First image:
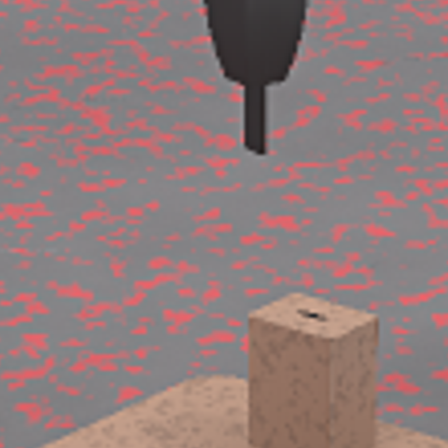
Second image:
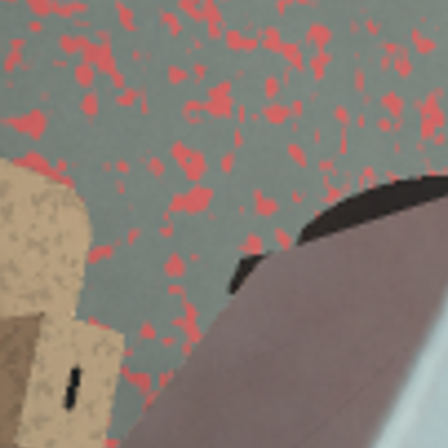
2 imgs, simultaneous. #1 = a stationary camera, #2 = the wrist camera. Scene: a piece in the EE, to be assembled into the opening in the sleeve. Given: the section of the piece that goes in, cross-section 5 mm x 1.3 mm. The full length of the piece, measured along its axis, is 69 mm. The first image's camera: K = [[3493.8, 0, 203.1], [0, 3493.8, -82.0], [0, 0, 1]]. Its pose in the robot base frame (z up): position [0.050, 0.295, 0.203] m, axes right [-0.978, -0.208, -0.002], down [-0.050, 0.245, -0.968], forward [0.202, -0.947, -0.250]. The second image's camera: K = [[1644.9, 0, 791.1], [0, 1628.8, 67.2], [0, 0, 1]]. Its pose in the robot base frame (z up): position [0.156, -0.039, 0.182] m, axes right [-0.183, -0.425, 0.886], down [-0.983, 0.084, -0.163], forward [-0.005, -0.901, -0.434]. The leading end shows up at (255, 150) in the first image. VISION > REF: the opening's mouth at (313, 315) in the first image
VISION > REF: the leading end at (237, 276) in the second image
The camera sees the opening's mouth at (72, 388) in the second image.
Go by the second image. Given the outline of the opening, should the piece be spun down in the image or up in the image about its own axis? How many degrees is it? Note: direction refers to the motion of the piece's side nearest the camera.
Unclear from this view: somewhere between 11° down and 39° down. A closer look or another angle would help.
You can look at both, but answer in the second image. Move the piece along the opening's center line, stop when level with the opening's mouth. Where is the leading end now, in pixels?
(94, 297)
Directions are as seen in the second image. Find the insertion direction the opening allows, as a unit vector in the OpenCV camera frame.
[-0.89, 0.16, 0.43]
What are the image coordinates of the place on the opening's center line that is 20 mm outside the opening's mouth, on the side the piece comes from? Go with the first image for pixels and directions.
(313, 183)
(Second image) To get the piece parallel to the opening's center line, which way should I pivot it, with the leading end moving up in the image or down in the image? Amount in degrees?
Can't tell exactly from this view: probably between 26° up and 3° down. I'd look again from closer, or from another side.
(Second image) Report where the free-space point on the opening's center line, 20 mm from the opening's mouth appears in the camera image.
(201, 374)
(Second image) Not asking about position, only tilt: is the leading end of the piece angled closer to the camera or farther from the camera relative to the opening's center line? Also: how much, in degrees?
Can't tell exactly from this view: probably between 12° closer and 18° farther. I'd look again from closer, or from another side.
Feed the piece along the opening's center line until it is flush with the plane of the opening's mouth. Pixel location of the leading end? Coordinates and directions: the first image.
(254, 298)
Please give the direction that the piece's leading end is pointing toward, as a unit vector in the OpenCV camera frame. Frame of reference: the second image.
[-0.89, 0.16, 0.43]
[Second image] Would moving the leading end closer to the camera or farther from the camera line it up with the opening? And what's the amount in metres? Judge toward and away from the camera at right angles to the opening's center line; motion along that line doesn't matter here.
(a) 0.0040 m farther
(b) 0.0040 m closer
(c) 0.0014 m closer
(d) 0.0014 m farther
b
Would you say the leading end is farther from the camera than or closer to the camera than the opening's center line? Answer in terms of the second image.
Farther
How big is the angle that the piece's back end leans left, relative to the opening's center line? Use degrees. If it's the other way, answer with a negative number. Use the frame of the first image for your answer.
0
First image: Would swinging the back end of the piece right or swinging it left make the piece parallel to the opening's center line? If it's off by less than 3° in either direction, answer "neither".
neither
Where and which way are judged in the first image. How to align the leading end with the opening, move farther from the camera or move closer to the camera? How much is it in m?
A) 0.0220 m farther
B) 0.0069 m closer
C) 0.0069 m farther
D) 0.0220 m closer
B
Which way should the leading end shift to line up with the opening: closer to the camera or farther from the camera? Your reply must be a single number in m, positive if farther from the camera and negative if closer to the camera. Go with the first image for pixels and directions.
-0.0069
